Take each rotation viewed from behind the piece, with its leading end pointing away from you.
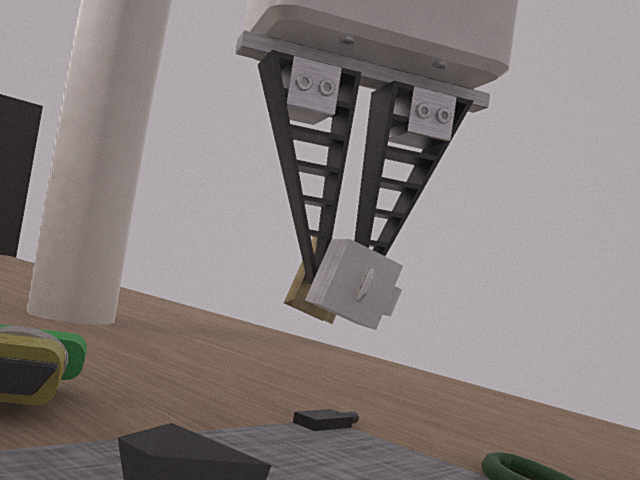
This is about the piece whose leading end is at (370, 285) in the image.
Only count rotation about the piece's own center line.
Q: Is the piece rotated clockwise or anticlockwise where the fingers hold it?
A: anticlockwise
